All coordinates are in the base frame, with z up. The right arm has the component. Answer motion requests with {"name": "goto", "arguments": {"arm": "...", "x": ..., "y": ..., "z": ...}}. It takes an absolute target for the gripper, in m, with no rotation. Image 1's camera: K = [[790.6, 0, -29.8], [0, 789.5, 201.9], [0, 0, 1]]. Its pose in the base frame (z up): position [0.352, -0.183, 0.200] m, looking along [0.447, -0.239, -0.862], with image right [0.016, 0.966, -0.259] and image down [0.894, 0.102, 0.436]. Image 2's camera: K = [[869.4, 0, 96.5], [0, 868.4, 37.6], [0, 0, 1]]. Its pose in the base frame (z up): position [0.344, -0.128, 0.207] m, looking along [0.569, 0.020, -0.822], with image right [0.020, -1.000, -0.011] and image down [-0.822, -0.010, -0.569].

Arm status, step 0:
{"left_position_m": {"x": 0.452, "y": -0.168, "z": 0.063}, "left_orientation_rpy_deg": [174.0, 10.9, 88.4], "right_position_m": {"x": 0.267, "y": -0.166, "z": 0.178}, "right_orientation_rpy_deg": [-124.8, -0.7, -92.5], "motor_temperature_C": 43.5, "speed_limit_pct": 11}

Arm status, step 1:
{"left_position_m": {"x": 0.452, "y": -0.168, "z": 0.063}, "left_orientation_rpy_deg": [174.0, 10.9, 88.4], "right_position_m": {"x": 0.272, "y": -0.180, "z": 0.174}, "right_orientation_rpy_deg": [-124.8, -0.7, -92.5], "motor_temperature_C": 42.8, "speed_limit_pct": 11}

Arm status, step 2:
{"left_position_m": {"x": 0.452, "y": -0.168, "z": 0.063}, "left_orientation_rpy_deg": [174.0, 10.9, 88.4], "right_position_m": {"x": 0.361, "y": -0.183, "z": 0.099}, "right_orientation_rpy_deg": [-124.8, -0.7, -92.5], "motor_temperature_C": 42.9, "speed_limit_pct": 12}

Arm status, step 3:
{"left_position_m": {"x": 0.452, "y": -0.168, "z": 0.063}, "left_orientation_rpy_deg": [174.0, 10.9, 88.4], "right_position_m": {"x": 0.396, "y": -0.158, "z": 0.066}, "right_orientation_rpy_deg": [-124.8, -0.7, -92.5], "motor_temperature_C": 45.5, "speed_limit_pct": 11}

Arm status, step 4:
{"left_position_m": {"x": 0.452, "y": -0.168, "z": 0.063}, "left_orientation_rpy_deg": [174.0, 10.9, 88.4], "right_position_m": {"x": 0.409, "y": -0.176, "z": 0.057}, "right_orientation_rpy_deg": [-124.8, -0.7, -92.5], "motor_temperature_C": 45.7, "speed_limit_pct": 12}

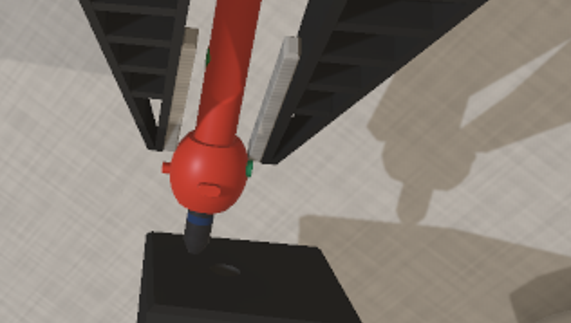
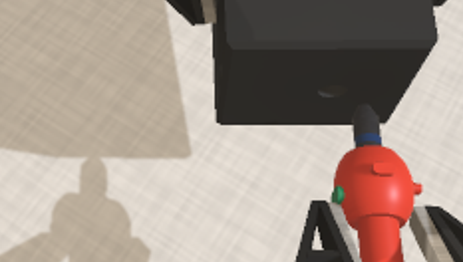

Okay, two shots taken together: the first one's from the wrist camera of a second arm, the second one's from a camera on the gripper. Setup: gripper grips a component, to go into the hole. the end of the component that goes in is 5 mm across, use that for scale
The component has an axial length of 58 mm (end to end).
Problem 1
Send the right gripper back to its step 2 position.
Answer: {"name": "goto", "arguments": {"arm": "right", "x": 0.361, "y": -0.183, "z": 0.099}}

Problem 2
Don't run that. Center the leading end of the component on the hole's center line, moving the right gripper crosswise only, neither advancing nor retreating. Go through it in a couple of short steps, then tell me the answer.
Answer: Now at {"x": 0.409, "y": -0.176, "z": 0.057}
Move by {"x": 0.000, "y": 0.006, "z": 0.001}
x: 0.409 + 0.000 = 0.409
y: -0.176 + 0.006 = -0.170
z: 0.057 + 0.001 = 0.058
Answer: {"name": "goto", "arguments": {"arm": "right", "x": 0.409, "y": -0.170, "z": 0.058}}

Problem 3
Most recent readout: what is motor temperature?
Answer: 45.7 C
